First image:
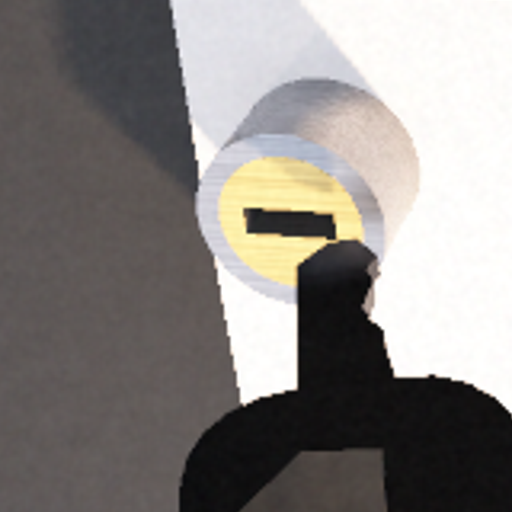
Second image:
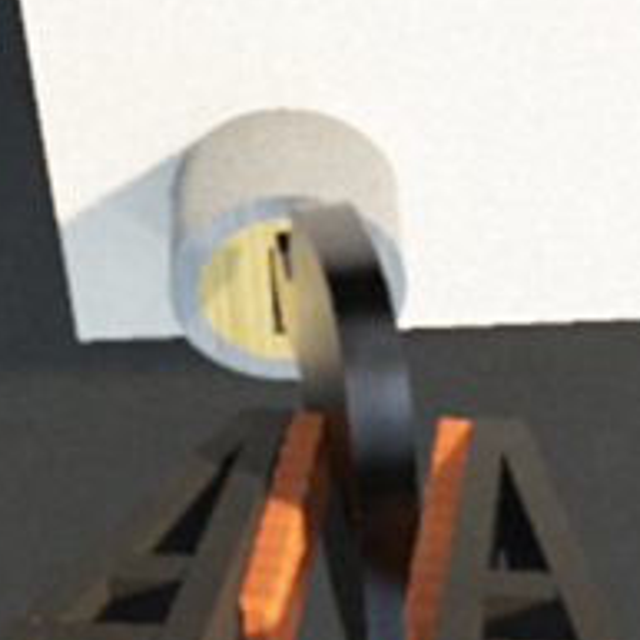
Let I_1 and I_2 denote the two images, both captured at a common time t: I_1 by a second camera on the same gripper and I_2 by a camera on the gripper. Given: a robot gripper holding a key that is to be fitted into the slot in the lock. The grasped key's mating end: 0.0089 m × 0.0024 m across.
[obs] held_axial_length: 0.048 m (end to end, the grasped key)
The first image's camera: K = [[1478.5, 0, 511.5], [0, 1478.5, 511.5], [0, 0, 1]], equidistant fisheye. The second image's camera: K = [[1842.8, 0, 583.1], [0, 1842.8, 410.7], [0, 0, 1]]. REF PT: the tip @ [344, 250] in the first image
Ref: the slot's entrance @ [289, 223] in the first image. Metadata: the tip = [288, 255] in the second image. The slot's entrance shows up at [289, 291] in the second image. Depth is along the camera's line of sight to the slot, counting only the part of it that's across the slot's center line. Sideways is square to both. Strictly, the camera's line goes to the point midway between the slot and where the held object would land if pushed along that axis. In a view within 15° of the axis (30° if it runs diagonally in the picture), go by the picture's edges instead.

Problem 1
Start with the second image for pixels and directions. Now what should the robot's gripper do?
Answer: Swing the key's back end 6.3° to the left and 18.5° further from the camera, pivoting on its tip. Move the key 6.8 mm further from the camera. Then slide it straight in.
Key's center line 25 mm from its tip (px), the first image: [351, 439]
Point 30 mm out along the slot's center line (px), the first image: [170, 412]
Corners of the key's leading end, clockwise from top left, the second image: [271, 241], [302, 237], [305, 269], [274, 273]
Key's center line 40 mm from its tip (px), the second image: [370, 486]
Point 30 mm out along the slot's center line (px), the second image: [298, 562]
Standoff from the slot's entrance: 3.8 mm
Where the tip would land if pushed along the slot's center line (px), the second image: [287, 225]
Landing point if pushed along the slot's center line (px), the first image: [356, 229]

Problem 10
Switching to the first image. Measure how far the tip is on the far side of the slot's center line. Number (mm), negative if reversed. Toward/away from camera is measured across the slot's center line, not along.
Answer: -3.6
